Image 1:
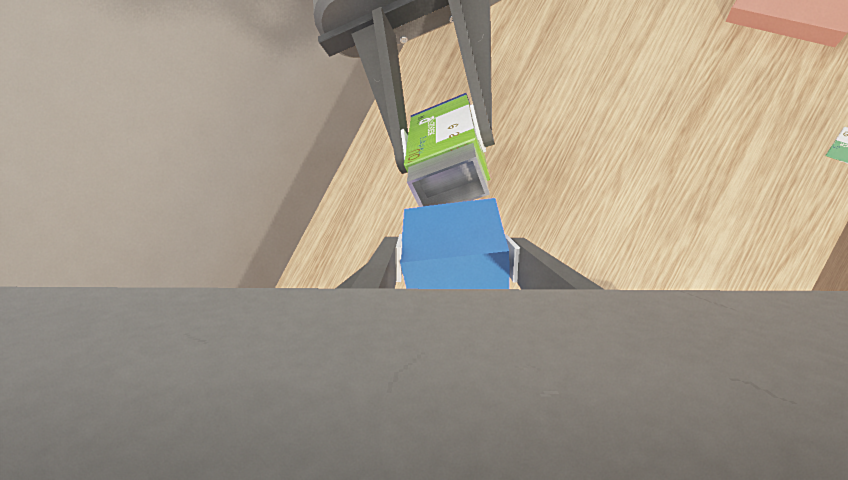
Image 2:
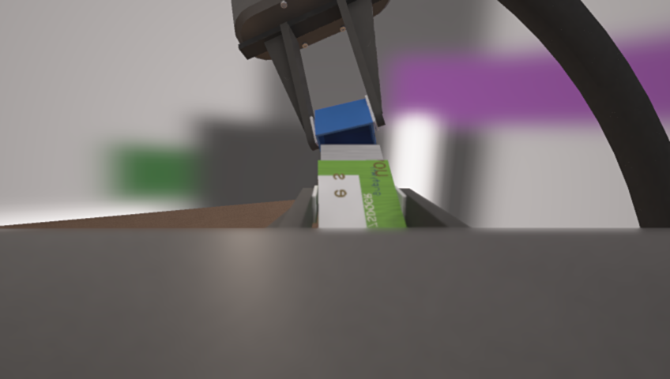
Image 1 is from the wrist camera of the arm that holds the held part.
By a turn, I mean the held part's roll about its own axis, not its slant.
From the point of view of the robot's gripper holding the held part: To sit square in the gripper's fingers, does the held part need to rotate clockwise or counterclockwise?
Clockwise
